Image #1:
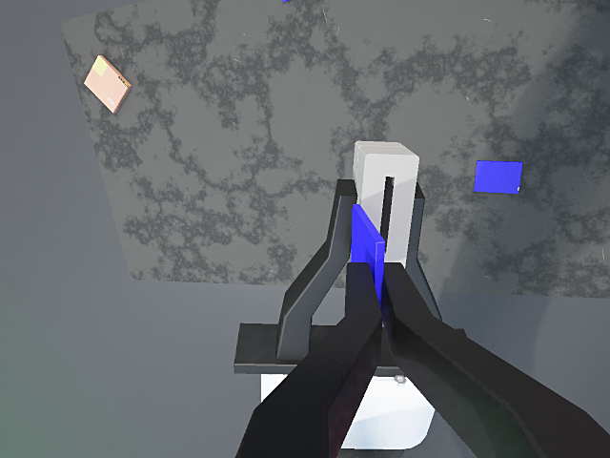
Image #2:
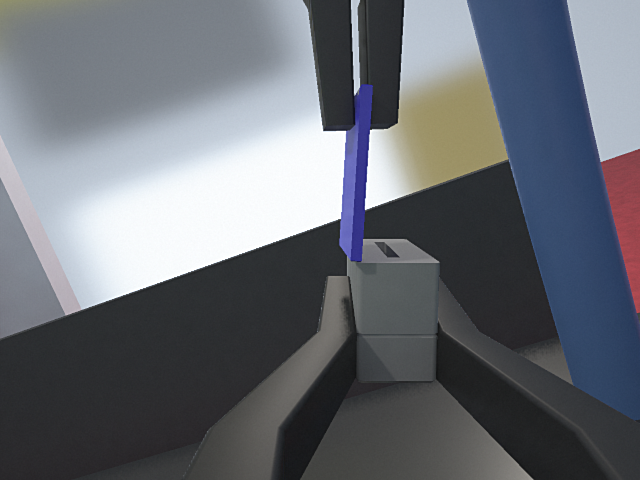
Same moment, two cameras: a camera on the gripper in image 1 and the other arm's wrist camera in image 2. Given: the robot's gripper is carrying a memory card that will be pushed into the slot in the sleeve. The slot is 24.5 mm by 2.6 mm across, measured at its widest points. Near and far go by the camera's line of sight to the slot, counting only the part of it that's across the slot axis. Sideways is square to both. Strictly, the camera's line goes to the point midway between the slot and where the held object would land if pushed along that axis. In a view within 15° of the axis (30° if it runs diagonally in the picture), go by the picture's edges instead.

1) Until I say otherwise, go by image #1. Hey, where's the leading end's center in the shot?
[354, 241]
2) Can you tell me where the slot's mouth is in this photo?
[385, 216]
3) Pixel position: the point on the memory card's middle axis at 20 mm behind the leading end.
[368, 268]
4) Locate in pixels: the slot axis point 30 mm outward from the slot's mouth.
[409, 256]
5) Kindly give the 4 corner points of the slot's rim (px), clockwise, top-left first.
[385, 176], [394, 176], [385, 253], [377, 253]
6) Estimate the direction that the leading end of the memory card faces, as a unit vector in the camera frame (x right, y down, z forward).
[-0.07, -0.33, 0.94]
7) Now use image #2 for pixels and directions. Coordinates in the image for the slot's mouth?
[385, 248]
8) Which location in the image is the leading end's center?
[349, 252]
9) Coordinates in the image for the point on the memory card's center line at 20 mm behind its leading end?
[354, 157]
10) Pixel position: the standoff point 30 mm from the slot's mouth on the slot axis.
[388, 114]
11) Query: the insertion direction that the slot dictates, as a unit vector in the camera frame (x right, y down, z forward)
[0.00, 0.99, 0.12]
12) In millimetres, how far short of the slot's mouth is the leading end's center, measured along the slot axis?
0 mm
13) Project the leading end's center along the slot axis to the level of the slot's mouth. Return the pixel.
[349, 254]
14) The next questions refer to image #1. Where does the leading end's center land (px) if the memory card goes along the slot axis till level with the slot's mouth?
[354, 241]
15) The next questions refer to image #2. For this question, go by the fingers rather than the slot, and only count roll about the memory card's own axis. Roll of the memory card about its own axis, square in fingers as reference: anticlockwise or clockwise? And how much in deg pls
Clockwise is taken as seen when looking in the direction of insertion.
0 deg
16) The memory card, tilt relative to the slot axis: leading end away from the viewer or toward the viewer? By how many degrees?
1 deg toward
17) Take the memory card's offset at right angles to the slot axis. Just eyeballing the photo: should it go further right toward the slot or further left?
It should go further right.
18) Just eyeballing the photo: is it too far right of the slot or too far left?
It's too far left.
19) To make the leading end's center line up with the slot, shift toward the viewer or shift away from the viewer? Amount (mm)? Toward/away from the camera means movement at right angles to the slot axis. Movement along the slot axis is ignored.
9 mm away
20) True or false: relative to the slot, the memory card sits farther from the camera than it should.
False
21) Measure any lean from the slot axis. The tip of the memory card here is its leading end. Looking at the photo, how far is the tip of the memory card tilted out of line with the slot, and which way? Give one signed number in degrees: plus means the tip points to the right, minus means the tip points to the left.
-3°
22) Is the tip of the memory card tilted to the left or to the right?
The tip is tilted to the left.
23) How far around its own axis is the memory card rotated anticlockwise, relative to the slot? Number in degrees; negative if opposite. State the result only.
3
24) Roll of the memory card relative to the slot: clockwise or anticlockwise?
anticlockwise
